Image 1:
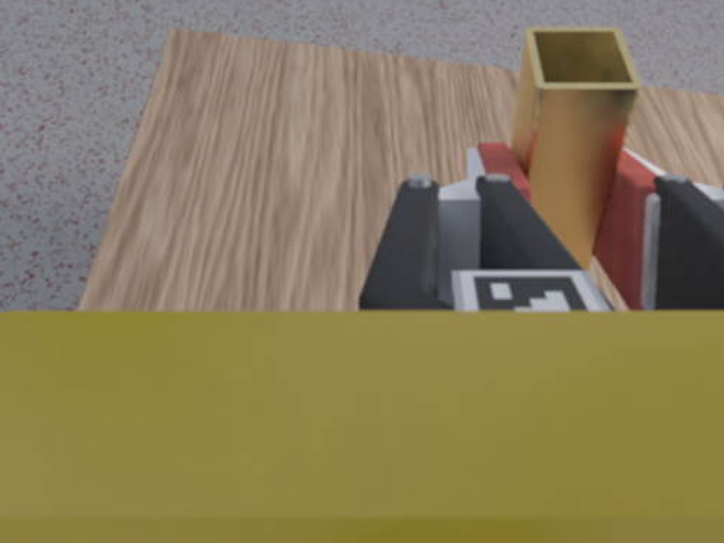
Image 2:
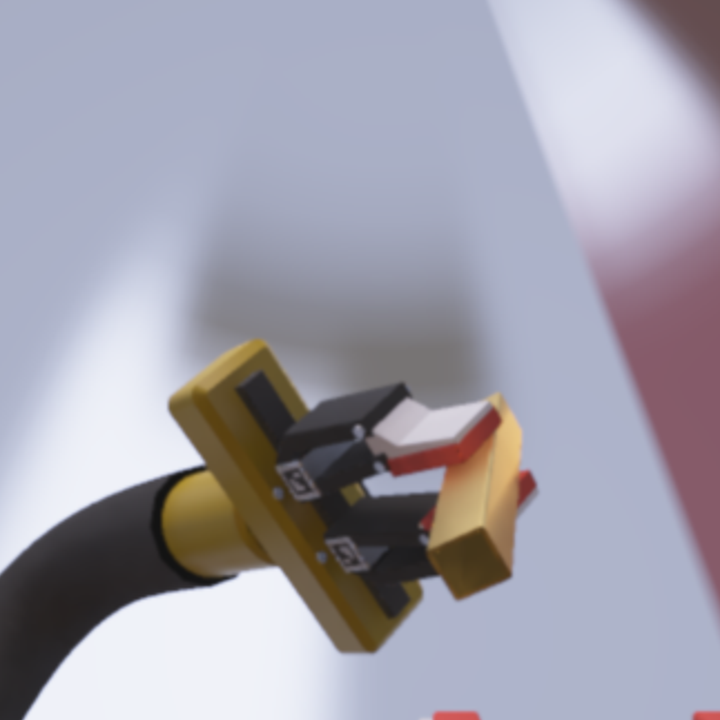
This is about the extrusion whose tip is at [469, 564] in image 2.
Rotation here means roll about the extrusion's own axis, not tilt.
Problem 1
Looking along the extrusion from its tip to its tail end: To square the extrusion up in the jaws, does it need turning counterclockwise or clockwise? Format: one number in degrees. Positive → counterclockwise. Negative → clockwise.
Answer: 0
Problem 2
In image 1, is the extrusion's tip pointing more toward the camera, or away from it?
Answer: away
